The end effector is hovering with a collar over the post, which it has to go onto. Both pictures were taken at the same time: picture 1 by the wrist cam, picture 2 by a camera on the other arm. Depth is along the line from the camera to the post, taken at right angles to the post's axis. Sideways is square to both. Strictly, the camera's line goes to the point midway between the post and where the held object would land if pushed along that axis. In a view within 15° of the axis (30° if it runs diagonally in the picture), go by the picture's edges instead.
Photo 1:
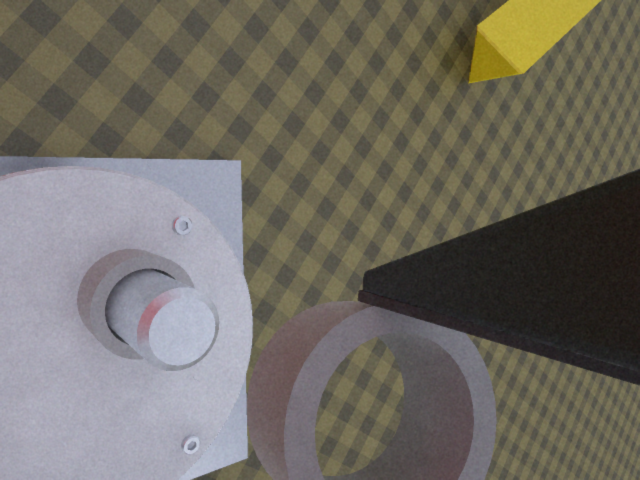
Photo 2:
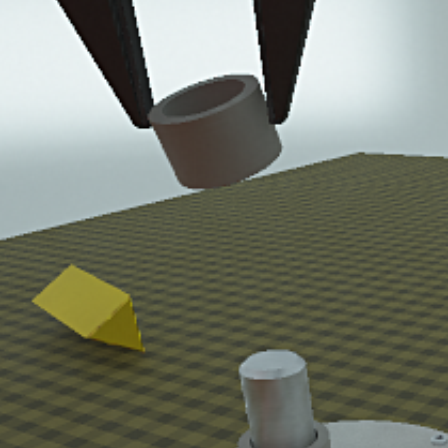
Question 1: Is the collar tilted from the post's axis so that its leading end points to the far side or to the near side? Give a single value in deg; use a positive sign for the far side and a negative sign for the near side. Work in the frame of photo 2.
12.0
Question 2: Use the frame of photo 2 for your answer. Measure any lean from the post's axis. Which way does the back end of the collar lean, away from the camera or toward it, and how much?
Toward the camera, 12.0 degrees.
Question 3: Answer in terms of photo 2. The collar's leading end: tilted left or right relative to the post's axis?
Right
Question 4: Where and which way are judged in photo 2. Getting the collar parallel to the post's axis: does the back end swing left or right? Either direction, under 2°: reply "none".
Right
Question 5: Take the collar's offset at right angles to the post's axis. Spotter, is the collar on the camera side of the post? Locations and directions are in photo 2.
No
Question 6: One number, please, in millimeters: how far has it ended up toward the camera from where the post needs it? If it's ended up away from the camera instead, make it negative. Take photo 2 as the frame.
-3.5 mm
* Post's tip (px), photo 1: x=183, y=331
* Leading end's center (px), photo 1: x=341, y=399
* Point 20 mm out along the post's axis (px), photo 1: x=221, y=356
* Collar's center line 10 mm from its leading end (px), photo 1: x=373, y=413
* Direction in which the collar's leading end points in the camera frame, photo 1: [-0.38, 0.10, 0.92]
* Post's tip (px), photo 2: x=271, y=359
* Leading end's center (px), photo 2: x=230, y=163
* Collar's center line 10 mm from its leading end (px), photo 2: x=214, y=124
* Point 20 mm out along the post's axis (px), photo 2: x=260, y=293
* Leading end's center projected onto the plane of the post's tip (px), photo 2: x=262, y=356
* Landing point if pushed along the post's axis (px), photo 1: x=196, y=317
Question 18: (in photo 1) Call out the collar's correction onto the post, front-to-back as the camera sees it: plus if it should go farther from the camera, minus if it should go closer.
-0.8 mm
